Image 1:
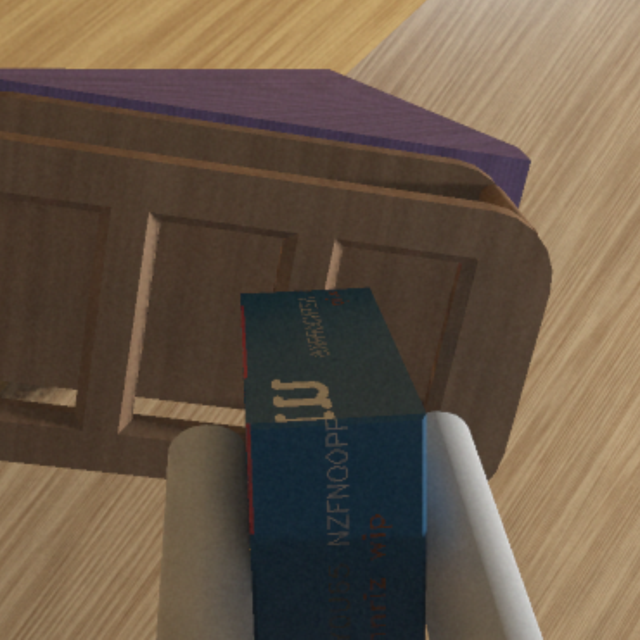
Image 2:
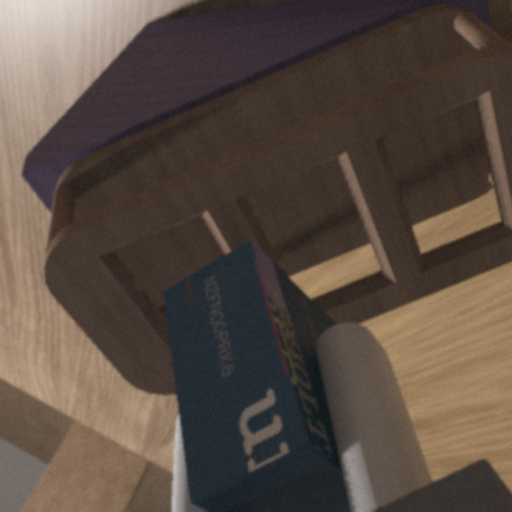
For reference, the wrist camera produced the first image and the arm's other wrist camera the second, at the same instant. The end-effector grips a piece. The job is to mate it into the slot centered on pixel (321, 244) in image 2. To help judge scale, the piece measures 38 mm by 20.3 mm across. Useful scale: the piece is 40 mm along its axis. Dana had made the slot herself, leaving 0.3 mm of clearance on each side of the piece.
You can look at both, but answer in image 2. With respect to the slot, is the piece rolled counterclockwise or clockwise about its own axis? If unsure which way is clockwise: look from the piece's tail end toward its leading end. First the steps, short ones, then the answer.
Across its leading end, its midline runs from [218, 329] to [295, 285]
Matched to the slot, that would run from [214, 325] to [299, 290]
So it's rolled about 11° counterclockwise
Answer: counterclockwise
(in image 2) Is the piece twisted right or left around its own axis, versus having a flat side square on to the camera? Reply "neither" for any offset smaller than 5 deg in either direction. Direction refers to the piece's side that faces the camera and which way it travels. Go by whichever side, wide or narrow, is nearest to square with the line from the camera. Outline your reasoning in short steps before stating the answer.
Across its leading end, its midline runs from [218, 329] to [295, 285]
Square to the camera, that would run from [211, 320] to [301, 295]
So it's rolled about 22° left
Answer: left
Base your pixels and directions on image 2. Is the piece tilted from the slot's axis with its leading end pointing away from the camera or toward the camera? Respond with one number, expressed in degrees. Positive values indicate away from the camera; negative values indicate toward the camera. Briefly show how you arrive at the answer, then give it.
If it were straight, the piece would be seen about 48° from end-on
It's seen about 54° from end-on
Its tail end leans 54 - 48 = 6° away from the camera, so its leading end points toward the camera
Answer: -6
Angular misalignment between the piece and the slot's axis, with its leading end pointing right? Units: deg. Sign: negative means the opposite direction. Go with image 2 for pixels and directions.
-1
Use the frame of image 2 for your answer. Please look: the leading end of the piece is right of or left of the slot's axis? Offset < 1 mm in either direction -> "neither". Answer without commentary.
left
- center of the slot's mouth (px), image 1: [205, 337]
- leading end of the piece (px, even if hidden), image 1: [307, 401]
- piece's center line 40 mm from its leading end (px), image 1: [339, 572]
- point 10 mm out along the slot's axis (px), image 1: [203, 369]
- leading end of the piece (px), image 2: [256, 308]
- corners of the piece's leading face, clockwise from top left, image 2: [166, 289], [249, 240], [335, 324], [262, 363]
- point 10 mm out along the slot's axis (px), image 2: [333, 275]
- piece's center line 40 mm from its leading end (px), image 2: [310, 509]
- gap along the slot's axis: 12.2 mm
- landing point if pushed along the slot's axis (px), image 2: [247, 267]
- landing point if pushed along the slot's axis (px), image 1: [302, 360]
